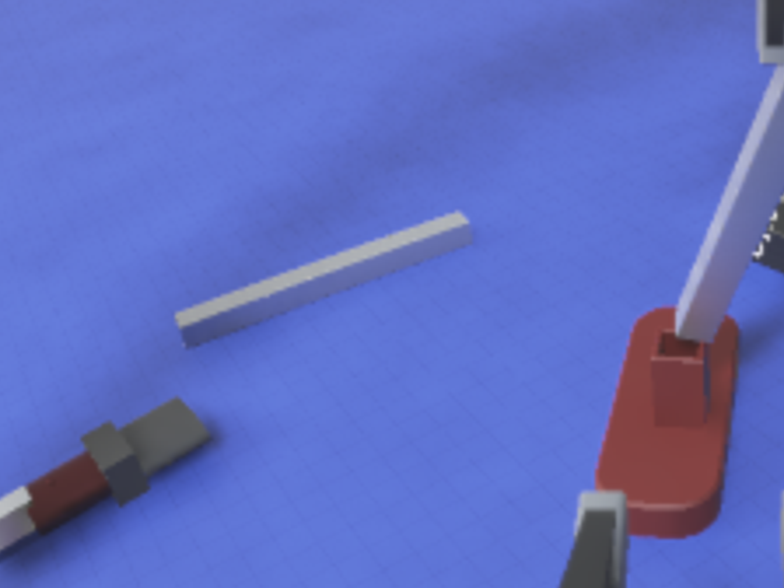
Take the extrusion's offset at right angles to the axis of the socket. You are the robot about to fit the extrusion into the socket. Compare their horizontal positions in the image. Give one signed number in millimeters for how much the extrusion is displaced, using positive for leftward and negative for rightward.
-4.0 mm
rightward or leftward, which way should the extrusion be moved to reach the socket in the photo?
leftward
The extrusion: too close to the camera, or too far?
Too far
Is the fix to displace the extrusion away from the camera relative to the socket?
No
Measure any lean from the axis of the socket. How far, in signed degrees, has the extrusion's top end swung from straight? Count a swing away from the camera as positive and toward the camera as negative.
-18°
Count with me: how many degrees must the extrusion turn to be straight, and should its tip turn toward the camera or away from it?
18 degrees, toward the camera.
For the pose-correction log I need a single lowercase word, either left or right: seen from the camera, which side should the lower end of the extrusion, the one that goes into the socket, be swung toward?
right
